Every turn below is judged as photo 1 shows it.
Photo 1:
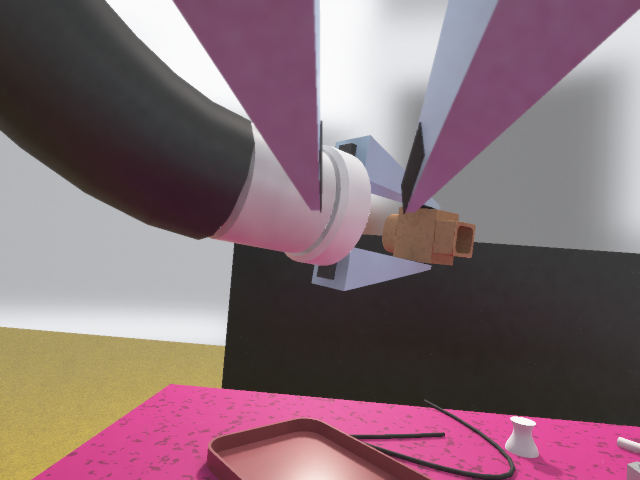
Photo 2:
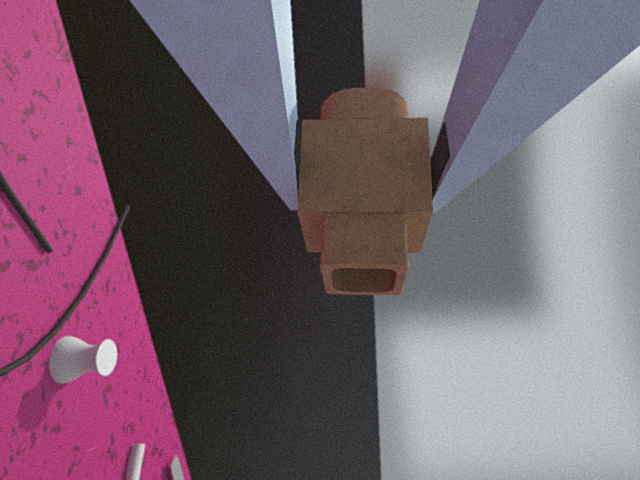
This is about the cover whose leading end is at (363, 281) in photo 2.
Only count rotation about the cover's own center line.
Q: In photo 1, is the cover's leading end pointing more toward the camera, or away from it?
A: toward

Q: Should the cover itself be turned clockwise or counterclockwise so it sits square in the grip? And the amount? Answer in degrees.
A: 4° clockwise
